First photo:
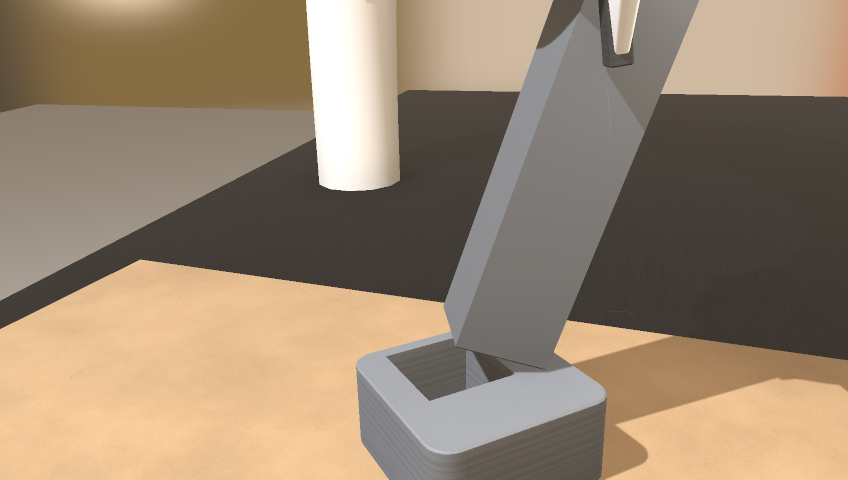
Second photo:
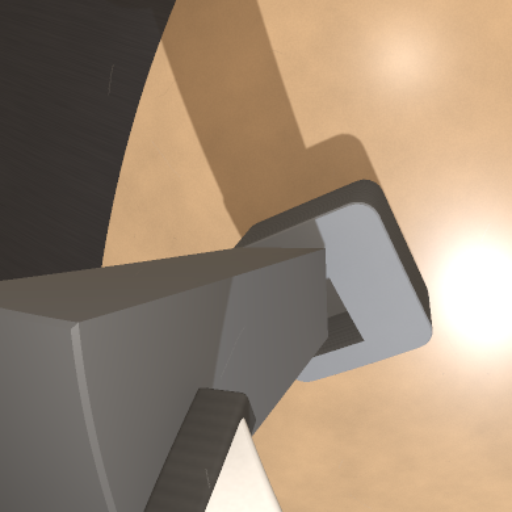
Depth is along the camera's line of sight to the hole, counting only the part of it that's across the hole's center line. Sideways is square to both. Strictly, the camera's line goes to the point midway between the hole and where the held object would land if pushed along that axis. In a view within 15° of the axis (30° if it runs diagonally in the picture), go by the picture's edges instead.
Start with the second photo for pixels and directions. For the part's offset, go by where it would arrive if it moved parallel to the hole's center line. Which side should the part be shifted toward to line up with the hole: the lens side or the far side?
the far side

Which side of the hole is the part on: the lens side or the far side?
the lens side

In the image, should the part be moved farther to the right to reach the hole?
Yes

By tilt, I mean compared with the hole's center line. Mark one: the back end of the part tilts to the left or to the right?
left

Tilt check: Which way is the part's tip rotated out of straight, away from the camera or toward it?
The tip is rotated 17° away from the camera.

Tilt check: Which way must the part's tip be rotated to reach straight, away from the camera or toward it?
The tip must be rotated 17° toward the camera.

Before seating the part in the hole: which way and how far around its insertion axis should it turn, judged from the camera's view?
counterclockwise 22°
